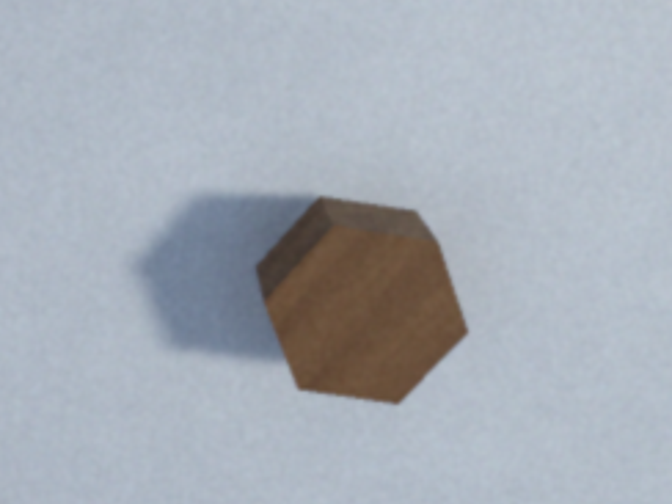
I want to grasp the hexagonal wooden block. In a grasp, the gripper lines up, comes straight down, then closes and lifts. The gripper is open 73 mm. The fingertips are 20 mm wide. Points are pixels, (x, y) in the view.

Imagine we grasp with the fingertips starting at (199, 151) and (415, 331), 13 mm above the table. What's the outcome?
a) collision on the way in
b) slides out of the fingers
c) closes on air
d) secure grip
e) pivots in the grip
a
